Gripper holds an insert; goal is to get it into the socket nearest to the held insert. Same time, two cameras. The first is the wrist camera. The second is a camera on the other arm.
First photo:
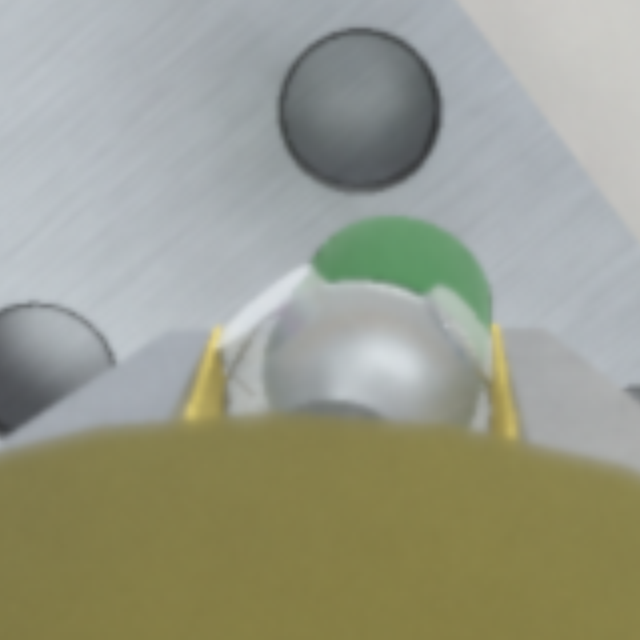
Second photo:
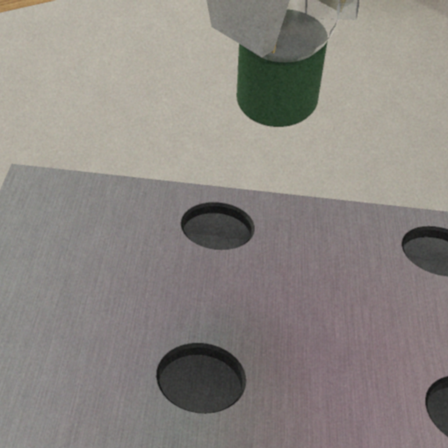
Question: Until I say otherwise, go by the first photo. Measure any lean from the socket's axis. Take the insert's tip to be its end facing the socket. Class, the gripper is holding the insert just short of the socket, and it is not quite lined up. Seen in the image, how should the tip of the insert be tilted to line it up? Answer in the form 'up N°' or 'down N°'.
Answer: down 5°
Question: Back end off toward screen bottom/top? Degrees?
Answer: Toward screen bottom, 5°
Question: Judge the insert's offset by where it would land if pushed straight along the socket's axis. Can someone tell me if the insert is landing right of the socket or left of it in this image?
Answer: It's landing right of it.
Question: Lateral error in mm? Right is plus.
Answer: 1 mm
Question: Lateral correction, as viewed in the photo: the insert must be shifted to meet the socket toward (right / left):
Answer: Left
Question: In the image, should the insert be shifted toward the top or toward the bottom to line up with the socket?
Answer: Toward the top
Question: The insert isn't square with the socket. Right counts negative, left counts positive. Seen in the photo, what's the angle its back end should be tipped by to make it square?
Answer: -12°
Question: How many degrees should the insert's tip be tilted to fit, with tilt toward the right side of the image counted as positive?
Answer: -12°
